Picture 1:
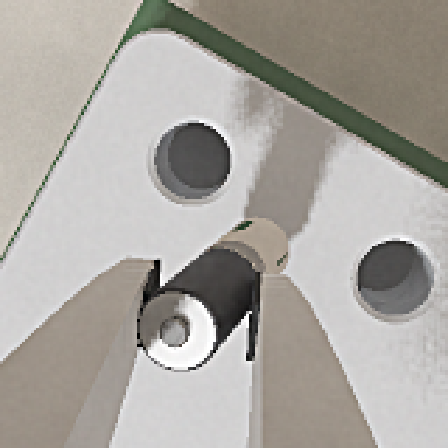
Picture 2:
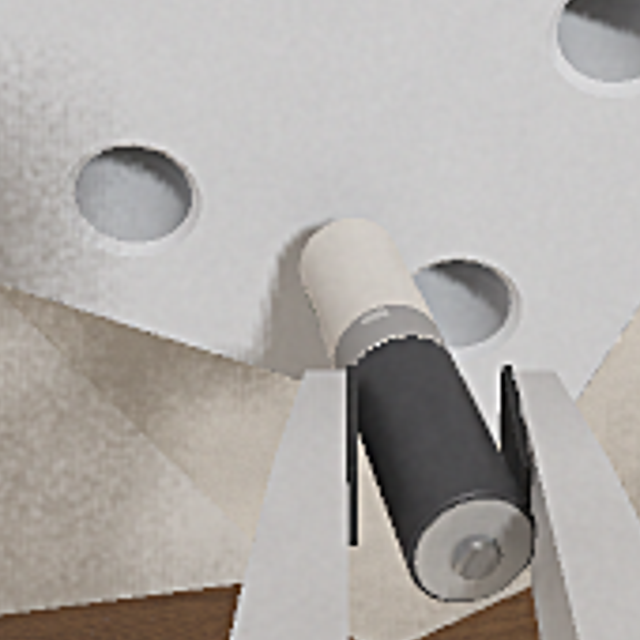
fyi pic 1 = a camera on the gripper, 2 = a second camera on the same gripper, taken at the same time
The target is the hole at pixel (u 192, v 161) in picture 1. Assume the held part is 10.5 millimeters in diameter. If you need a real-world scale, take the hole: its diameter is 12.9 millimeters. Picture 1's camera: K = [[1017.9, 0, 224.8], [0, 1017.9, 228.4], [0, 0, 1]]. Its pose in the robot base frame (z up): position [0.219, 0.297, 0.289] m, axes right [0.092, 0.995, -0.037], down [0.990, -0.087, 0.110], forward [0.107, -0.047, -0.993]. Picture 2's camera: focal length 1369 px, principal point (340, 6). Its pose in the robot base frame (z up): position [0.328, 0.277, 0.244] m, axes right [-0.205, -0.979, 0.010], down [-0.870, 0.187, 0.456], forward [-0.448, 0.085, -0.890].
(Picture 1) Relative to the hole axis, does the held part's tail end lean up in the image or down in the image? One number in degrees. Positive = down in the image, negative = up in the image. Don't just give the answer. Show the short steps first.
Tip at (258, 249)
30 mm back along its center line: (207, 299)
If it were straight, that would be at (257, 279)
The difference has a component of 21.8 px down in the image
At about 7.5 px/mm, that's 21.8 / 7.5 = 2.9 mm
Its tail end leans asin(2.9 / 30) = 6° that way, so its tip points up in the image
Answer: 6

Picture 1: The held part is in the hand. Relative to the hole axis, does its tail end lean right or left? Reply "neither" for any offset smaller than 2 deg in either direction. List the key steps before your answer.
Tip at (258, 249)
30 mm back along its center line: (207, 299)
If it were straight, that would be at (257, 279)
The difference has a component of 49.7 px left
At about 7.59 px/mm, that's 49.7 / 7.59 = 6.5 mm
Its tail end leans asin(6.5 / 30) = 13° that way, so its tip points right
Answer: left

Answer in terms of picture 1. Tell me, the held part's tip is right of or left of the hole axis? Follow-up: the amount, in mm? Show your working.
Tip at (258, 249), hole at (192, 161)
Gap along the axis ≈ 6.6 mm
Pushed straight in, it lands at (258, 244)
Its miss has a component of 66.4 px right
Scale that way ≈ 6.01 px/mm
Offset = 66.4 / 6.01 = 11.0 mm
Answer: 11.0 mm right

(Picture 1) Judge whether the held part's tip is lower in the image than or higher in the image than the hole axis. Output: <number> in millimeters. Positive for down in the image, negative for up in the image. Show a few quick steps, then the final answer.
Tip at (258, 249), hole at (192, 161)
Gap along the axis ≈ 6.6 mm
Pushed straight in, it lands at (258, 244)
Its miss has a component of 82.8 px down in the image
Scale that way ≈ 6.0 px/mm
Offset = 82.8 / 6.0 = 13.8 mm
Answer: 13.8

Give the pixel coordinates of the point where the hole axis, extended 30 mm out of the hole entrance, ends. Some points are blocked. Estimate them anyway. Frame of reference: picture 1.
(177, 170)

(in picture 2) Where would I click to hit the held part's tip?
(347, 260)

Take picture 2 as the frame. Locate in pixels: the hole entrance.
(456, 311)

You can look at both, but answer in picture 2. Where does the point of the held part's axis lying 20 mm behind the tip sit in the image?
(395, 369)

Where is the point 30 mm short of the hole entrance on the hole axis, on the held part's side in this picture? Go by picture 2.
(483, 518)

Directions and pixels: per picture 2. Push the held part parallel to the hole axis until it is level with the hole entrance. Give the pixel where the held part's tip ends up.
(346, 223)

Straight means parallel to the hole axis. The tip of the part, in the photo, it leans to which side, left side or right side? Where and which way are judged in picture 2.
left

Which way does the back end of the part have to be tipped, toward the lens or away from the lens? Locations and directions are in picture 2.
Away from the lens

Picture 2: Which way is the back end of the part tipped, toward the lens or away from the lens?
Toward the lens
